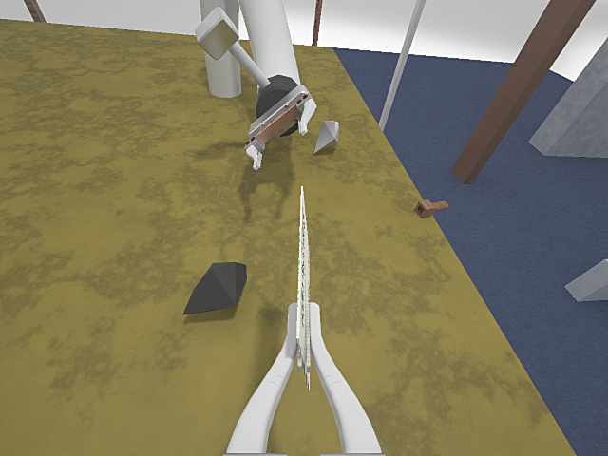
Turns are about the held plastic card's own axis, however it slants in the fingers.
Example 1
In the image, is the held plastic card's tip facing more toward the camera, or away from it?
away

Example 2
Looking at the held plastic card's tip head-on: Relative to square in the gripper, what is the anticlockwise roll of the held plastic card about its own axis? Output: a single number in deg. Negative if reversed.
-4
